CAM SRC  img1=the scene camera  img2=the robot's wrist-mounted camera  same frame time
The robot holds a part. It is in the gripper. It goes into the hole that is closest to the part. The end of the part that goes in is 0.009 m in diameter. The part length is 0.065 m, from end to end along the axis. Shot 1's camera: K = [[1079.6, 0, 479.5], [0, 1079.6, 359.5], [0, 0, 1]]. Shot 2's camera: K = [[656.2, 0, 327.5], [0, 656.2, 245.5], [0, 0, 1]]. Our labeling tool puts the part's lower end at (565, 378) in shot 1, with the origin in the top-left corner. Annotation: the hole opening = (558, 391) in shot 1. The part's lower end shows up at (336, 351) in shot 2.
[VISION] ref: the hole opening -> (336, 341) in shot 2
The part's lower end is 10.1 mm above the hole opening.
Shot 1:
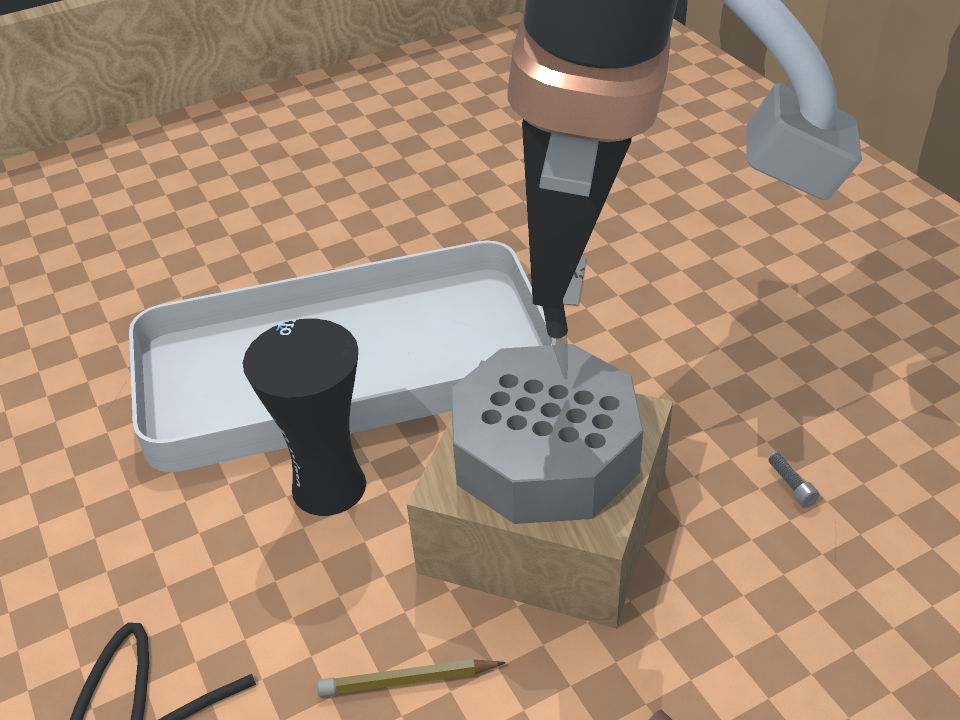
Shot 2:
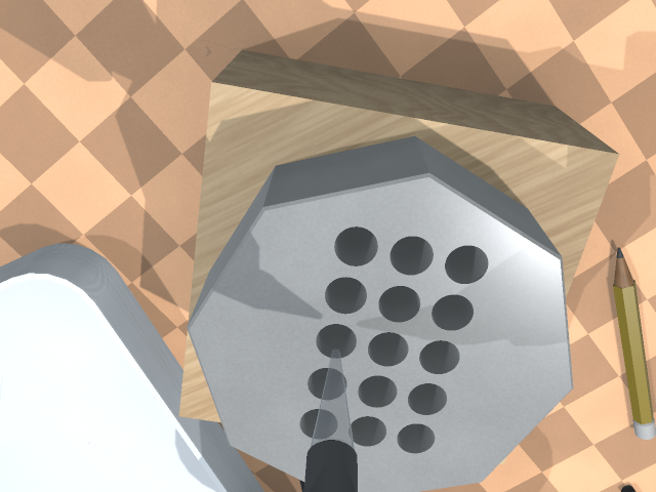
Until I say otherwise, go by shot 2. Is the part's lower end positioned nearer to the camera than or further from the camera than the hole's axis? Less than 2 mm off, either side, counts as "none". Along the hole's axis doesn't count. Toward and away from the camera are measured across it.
nearer

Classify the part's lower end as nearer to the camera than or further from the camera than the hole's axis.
nearer

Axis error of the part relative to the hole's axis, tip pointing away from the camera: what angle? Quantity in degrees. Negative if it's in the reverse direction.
-8

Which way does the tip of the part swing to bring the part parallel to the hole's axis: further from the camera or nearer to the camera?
further

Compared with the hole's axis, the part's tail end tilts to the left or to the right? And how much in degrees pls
left, 1°
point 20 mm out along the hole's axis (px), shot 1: (558, 363)
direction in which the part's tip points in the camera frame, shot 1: [0.18, 0.75, 0.64]
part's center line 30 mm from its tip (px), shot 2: (332, 454)
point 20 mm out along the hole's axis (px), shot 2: (335, 390)
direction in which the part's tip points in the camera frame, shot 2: [0.04, -0.54, 0.84]
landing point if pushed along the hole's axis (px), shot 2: (336, 328)
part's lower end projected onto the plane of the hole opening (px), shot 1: (565, 392)

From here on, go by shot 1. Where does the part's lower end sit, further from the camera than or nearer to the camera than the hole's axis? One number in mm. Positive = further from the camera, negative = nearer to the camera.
0
